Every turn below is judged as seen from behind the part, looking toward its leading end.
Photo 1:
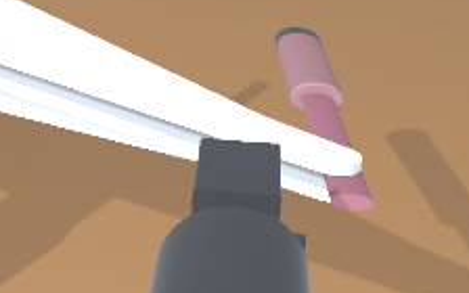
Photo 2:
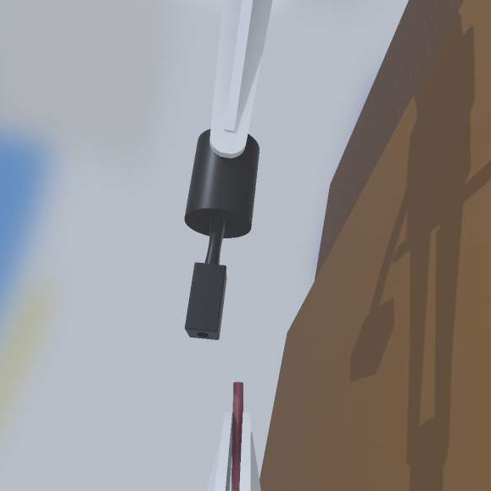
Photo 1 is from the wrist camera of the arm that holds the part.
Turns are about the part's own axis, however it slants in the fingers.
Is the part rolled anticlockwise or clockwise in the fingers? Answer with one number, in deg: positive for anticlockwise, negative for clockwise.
-4
